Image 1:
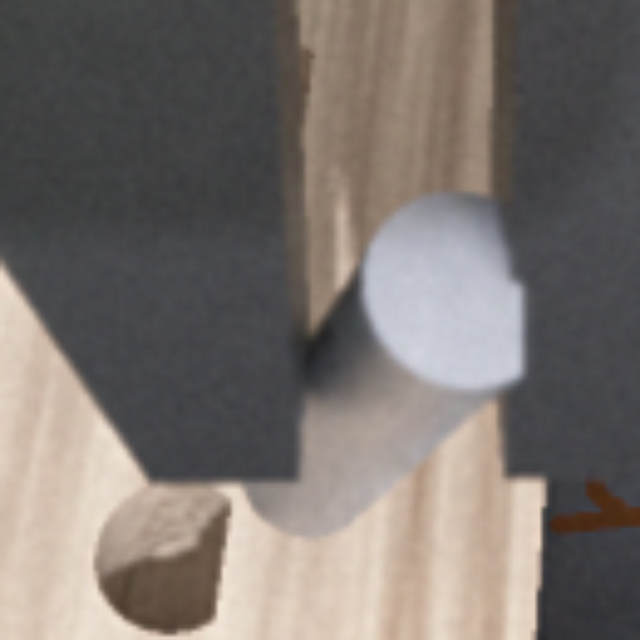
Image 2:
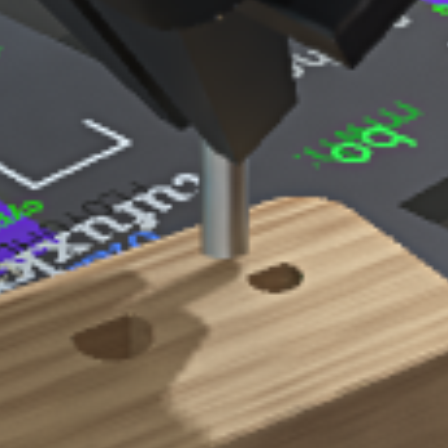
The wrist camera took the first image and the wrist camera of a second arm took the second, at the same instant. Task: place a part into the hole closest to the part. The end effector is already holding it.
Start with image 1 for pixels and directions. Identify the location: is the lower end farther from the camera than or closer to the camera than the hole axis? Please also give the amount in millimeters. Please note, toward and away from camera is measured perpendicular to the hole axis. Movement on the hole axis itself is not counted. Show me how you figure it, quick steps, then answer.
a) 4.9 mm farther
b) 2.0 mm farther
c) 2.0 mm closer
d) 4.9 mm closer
Image 1: lower end at [308, 467], hole at [174, 555]
Image 2: lower end at [224, 251], hole at [274, 277]
Let g be the gap along the axis, d the offset away from image 1's camera, and s the offset to the right in image 1
s ≈ 7.9 mm
In image 1 it looks 2.0 mm out along the axis: 0.34 g + 0.93 d - 0.1 s = 2.0
In image 2 it looks 3.9 mm out along the axis: 0.83 g - 0.45 d + 0.33 s = 3.9
Solving: g = 2.7 mm, d = 2.0 mm
Answer: b

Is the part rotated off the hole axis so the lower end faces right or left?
Left

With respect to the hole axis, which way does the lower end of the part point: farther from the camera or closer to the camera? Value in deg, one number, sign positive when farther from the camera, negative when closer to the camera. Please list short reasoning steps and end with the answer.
Lower end at [308, 467]
30 mm back along its center line: [437, 318]
If it were straight, that would be at [273, 187]
The difference has a component of 150.8 px closer to the camera
At about 22.87 px/mm, that's 150.8 / 22.87 = 6.6 mm
Its tail end leans asin(6.6 / 30) = 13° that way, so its lower end points farther from the camera
Answer: 13

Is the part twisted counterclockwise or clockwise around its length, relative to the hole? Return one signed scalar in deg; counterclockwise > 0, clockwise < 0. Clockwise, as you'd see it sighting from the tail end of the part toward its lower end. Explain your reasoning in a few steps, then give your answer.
Across its lower end, its midline runs from [253, 465] to [363, 470]
Matched to the hole, that would run from [254, 459] to [362, 476]
So it's rolled about 6° counterclockwise
Answer: 6

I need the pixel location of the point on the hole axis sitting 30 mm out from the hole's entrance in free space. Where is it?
[92, 306]

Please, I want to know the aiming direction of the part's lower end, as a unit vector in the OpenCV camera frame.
[-0.21, 0.32, 0.92]

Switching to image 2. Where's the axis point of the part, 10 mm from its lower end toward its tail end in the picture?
[224, 188]

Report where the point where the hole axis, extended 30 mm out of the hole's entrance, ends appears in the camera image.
[274, 102]

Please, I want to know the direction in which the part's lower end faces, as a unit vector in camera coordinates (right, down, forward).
[0.02, 0.97, 0.23]

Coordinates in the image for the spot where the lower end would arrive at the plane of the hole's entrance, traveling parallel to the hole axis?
[224, 265]

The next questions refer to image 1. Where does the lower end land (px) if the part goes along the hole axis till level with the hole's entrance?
[311, 485]
